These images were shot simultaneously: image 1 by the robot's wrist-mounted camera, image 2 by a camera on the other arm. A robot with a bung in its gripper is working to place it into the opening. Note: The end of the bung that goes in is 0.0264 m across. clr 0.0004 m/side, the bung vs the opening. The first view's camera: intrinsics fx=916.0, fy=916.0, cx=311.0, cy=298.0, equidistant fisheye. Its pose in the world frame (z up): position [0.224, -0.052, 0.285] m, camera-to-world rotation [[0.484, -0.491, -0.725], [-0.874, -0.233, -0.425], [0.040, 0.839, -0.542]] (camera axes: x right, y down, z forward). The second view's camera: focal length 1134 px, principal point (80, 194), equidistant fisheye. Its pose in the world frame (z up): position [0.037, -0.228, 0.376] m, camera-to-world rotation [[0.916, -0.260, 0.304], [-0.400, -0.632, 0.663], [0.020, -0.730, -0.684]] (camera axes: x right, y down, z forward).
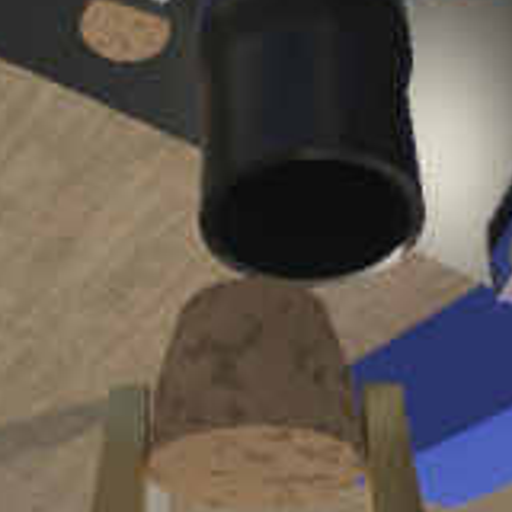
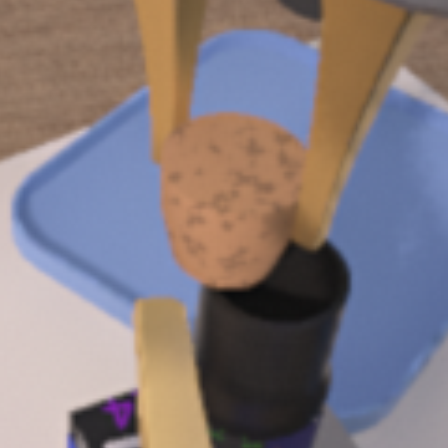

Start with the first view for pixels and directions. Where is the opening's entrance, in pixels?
(312, 224)
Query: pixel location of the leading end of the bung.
(253, 319)
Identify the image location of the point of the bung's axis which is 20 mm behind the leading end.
(256, 452)
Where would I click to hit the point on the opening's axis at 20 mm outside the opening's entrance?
(319, 352)
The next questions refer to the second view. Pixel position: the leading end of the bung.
(223, 248)
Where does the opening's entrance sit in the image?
(277, 272)
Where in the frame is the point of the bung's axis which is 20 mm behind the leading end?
(235, 172)
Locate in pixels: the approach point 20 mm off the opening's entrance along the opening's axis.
(292, 201)
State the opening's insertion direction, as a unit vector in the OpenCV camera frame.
[-0.02, 0.73, 0.68]
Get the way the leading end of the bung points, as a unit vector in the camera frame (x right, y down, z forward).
[-0.02, 0.73, 0.69]
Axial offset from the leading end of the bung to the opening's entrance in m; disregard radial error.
0.009 m
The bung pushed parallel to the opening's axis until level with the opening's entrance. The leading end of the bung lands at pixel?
(218, 279)
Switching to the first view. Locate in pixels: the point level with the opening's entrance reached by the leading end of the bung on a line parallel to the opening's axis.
(253, 265)
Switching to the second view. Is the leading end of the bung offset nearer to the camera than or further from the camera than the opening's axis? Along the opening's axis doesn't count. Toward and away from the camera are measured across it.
Nearer
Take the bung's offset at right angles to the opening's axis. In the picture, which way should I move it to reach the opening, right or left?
right
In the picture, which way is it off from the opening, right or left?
left
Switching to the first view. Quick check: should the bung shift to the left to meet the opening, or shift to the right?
It should shift to the right.
